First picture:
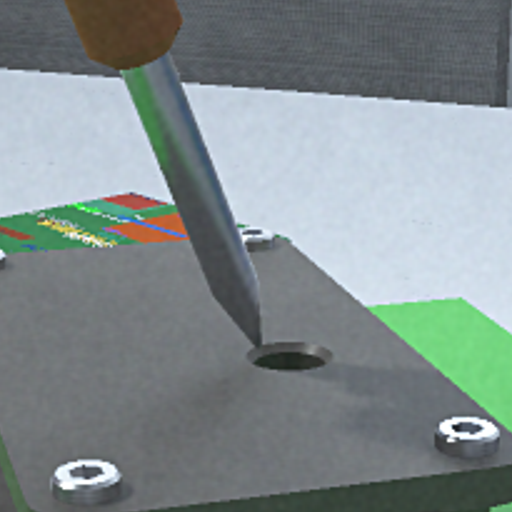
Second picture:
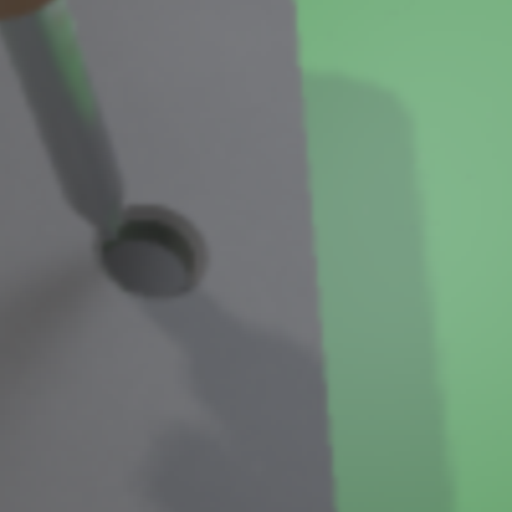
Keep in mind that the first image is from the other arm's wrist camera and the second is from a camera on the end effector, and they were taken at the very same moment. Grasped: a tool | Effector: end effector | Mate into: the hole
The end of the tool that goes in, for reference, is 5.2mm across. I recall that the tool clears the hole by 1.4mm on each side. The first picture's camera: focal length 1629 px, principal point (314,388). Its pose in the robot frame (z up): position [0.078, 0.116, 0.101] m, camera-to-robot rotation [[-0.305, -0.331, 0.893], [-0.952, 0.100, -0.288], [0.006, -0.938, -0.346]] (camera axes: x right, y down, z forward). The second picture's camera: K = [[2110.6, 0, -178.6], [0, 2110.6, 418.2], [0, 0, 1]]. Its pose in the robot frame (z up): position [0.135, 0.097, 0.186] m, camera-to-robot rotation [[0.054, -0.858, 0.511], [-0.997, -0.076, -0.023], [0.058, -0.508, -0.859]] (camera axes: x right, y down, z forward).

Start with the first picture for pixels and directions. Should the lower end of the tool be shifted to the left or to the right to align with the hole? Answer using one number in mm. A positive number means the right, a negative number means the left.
+3
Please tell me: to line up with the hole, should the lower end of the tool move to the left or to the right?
right
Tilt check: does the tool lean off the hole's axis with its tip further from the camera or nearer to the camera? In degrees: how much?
10 deg further
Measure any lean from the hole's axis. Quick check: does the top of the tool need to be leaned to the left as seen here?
No.
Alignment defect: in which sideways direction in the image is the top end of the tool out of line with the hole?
Left
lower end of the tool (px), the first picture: (259,346)
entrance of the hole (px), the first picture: (289,356)
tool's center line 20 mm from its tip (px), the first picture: (194,185)
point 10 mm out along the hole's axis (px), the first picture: (289,268)
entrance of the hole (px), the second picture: (150,251)
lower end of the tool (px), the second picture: (112,237)
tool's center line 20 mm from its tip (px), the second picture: (62,98)
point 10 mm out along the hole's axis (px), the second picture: (175,178)
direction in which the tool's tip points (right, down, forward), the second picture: [0.31, 0.45, 0.84]
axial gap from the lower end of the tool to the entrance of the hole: 1 mm
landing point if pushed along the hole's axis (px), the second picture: (110,247)
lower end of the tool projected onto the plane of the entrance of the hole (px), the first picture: (259,358)
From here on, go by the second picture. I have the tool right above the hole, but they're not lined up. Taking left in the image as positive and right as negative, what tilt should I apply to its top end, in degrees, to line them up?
-19°
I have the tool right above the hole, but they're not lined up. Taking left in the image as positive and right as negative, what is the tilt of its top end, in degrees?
19°
